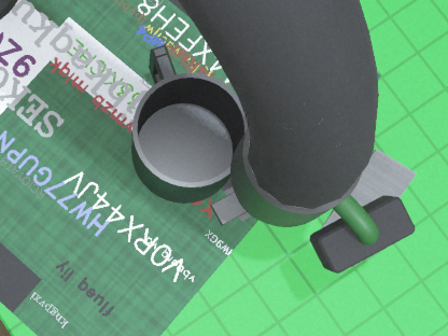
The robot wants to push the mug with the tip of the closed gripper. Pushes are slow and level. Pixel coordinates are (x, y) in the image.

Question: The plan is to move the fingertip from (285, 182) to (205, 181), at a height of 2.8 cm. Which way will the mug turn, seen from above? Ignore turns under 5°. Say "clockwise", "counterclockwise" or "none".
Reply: clockwise
